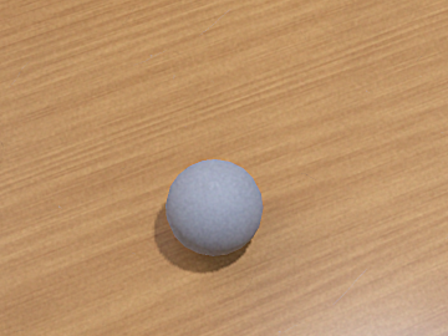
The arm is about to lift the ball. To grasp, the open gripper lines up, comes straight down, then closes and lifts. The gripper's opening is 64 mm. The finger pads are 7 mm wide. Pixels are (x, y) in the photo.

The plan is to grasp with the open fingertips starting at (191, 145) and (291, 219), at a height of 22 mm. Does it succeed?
No.
